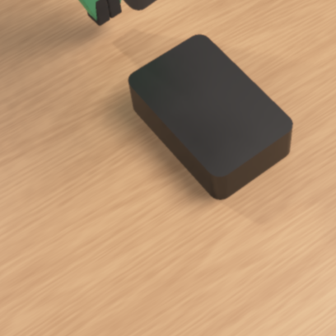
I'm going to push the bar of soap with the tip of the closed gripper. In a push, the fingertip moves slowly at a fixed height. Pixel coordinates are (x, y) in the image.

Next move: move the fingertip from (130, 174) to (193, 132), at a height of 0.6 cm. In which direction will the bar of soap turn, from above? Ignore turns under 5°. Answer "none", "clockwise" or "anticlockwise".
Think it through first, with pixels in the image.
In the image, it goes mostly right.
The center of mass is at (209, 114). Projected to the push's height, it's at (209, 120).
The push's line passes through the center of mass.
Pushing right, through the center of mass, slides it with almost no turn.
Answer: none
